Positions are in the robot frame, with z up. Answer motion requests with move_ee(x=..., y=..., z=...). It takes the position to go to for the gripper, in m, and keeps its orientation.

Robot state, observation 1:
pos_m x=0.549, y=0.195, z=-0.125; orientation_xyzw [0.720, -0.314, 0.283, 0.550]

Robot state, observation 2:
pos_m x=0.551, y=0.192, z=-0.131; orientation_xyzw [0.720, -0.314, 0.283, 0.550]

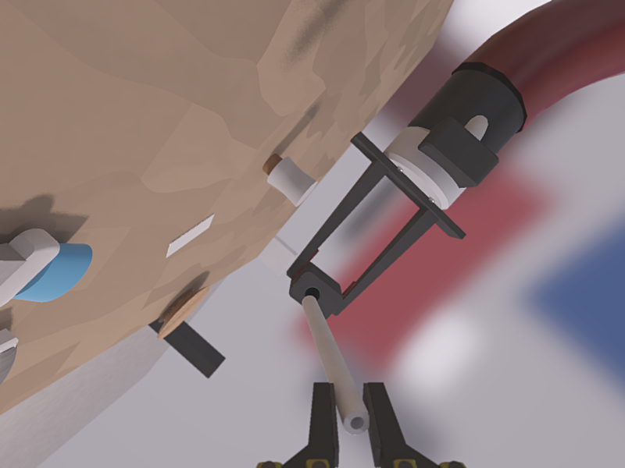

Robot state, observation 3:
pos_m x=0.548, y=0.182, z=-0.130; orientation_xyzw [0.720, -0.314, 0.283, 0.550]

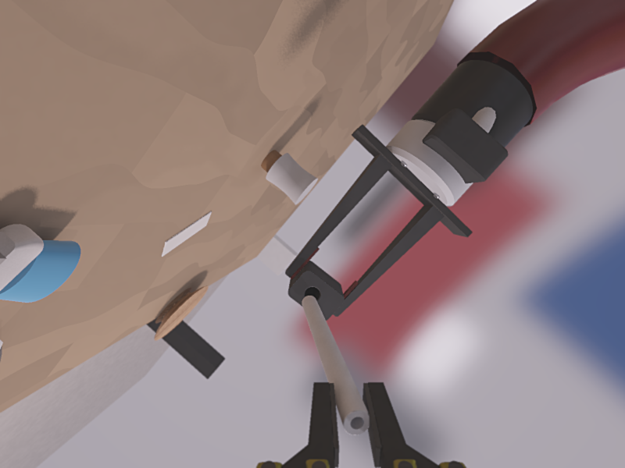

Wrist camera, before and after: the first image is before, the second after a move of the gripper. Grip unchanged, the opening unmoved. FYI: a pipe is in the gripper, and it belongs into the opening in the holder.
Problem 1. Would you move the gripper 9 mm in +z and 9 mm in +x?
move_ee(x=0.557, y=0.182, z=-0.121)

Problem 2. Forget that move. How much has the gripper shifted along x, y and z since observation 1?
x=-0.001, y=-0.013, z=-0.005
